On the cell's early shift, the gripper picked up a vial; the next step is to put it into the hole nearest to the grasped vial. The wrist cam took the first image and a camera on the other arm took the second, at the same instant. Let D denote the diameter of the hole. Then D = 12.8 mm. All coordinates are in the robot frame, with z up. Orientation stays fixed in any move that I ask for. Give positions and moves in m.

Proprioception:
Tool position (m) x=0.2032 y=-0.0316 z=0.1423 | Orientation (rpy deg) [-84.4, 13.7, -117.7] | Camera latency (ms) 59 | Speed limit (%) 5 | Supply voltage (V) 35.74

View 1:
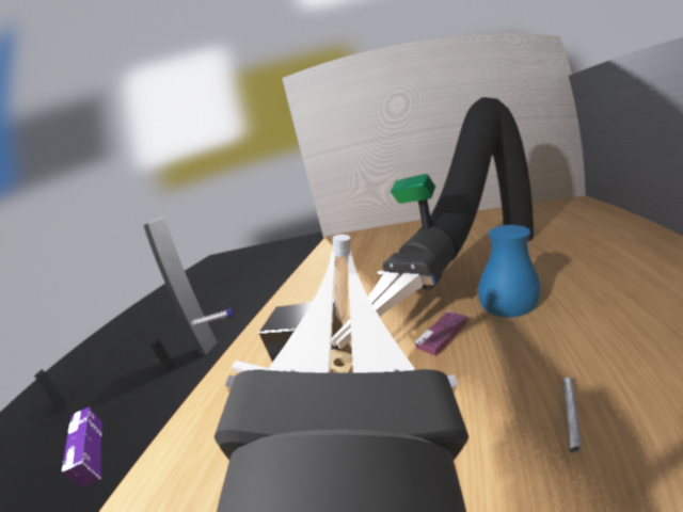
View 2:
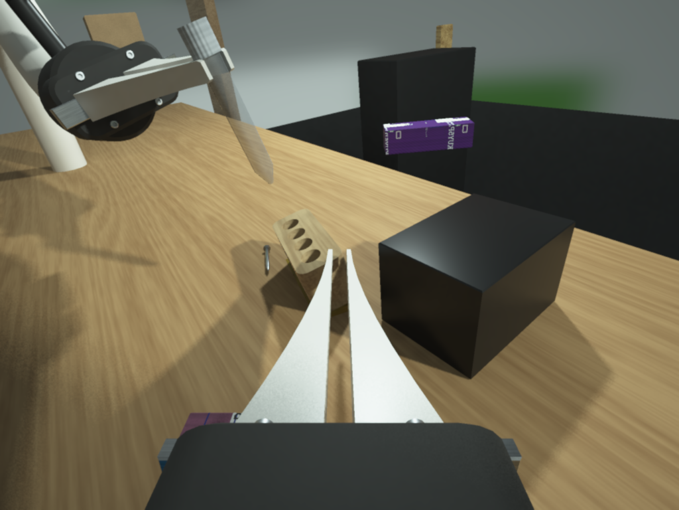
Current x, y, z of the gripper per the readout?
x=0.2032 y=-0.0316 z=0.1423
